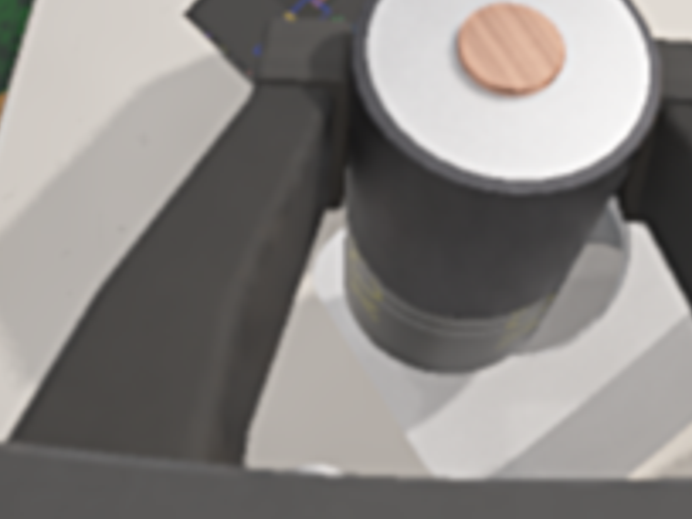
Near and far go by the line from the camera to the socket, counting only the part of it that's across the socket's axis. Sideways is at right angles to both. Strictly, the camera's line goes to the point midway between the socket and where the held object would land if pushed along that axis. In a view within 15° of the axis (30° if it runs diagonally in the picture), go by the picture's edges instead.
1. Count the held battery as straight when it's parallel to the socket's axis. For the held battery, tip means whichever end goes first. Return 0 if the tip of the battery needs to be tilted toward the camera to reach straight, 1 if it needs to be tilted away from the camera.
0

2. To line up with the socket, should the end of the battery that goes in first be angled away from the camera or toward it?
toward

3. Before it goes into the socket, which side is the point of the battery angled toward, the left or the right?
It's angled toward the left.

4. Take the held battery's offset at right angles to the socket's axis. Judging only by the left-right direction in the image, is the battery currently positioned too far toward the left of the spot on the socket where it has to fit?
Yes

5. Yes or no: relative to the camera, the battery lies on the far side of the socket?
No

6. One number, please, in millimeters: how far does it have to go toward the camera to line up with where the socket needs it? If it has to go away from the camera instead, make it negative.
-2 mm
